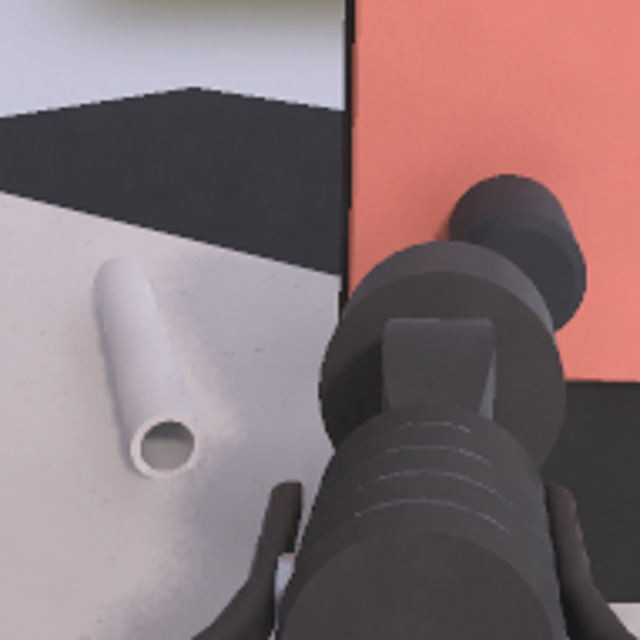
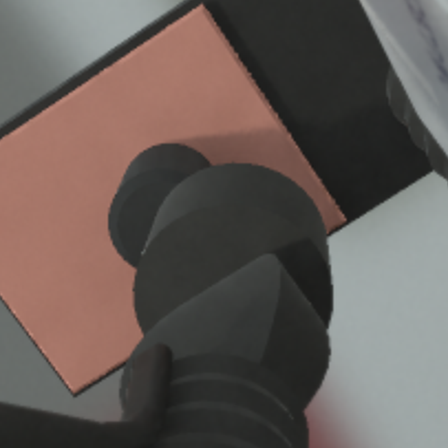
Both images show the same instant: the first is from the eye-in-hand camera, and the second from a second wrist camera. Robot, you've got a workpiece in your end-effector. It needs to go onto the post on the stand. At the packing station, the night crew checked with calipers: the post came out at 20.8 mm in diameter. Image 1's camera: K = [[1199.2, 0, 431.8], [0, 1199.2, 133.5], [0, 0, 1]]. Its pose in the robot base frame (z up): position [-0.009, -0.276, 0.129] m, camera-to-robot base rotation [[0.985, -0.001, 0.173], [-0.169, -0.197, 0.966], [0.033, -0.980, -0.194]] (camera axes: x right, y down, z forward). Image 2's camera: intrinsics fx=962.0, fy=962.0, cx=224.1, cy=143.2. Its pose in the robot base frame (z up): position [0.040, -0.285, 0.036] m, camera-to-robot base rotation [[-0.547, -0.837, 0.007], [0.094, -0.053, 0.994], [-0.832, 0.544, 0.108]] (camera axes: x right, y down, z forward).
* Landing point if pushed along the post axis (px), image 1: x=445, y=342
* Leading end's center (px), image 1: x=445, y=347
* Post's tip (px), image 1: x=519, y=282
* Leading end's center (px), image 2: x=239, y=246
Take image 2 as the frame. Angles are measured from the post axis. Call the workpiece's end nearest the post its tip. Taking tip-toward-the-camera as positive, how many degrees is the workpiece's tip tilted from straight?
5 degrees
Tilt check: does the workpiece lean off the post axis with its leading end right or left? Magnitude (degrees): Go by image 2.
3° right
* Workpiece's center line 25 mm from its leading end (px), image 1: x=441, y=400
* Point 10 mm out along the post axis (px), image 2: x=159, y=242
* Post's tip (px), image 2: x=162, y=226
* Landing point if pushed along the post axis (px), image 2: x=238, y=243
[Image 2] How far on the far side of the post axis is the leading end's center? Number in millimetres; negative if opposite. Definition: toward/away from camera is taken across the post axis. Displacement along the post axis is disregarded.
2.2
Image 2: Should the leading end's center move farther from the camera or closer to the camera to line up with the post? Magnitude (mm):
2.2 mm closer
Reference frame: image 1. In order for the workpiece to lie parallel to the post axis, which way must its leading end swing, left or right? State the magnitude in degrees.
1° left
